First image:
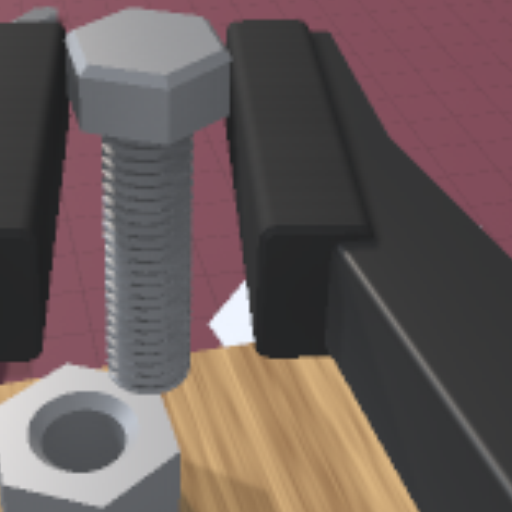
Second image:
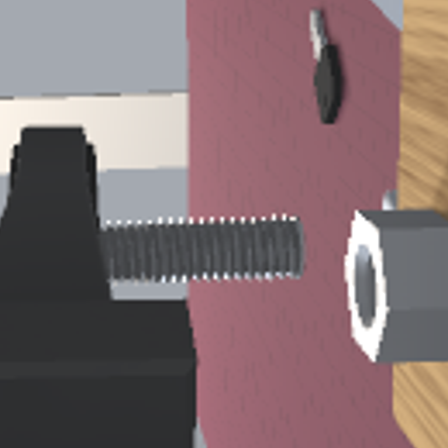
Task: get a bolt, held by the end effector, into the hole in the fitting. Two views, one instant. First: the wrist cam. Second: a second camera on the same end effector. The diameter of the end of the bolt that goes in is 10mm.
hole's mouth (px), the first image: (83, 430)
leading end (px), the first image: (149, 367)
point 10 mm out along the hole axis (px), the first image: (80, 368)
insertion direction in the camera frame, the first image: [0.00, 0.89, 0.46]
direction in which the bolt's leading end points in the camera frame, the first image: [0.00, 0.89, 0.46]
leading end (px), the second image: (299, 246)
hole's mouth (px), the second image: (365, 285)
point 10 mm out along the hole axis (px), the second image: (301, 288)
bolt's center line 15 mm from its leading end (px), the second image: (201, 250)
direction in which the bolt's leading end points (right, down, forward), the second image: [1.00, -0.03, 0.03]
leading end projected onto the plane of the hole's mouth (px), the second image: (371, 244)
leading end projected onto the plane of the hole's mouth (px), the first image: (149, 437)

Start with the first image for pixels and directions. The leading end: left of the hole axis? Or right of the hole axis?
right

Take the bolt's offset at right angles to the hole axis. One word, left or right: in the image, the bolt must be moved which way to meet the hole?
left

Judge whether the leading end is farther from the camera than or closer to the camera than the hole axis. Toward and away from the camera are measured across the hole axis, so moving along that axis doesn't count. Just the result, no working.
closer

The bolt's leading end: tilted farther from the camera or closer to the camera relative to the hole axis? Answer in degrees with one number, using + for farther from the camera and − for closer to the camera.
0
